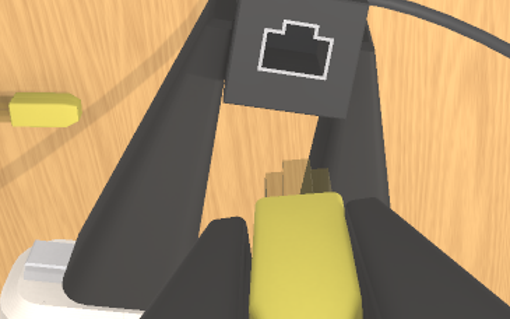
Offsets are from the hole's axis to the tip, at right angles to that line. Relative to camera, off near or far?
Far

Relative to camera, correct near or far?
Near

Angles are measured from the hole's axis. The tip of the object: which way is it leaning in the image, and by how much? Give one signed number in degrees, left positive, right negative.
-2.0°

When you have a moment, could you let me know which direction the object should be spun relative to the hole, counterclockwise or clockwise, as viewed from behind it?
Clockwise

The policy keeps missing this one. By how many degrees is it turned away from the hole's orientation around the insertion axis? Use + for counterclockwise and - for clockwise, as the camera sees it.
13.6°

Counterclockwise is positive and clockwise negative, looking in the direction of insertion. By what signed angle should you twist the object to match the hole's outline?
-13.6°

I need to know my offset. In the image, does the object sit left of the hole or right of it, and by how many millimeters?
Left of it, 3.9 mm
